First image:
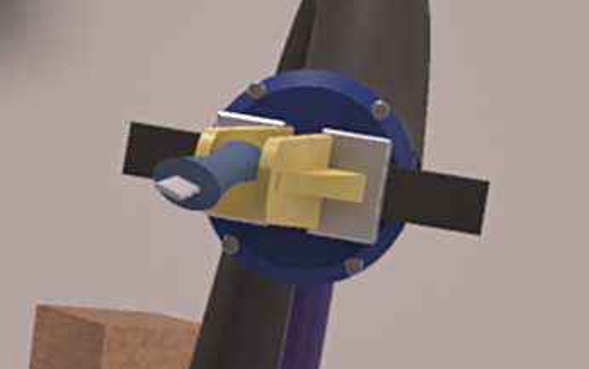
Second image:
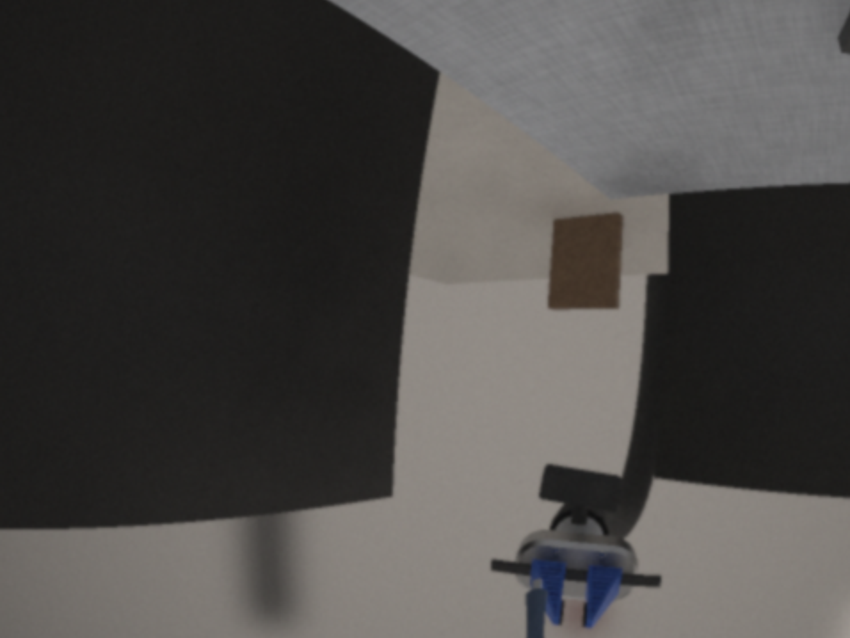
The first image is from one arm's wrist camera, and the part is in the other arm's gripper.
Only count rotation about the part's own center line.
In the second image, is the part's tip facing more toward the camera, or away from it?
away
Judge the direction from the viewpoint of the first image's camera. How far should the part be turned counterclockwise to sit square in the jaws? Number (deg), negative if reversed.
18
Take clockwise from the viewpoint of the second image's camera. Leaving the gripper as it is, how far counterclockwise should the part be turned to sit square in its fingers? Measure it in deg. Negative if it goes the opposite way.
-18
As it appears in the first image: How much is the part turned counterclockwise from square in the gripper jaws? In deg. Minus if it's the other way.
-18
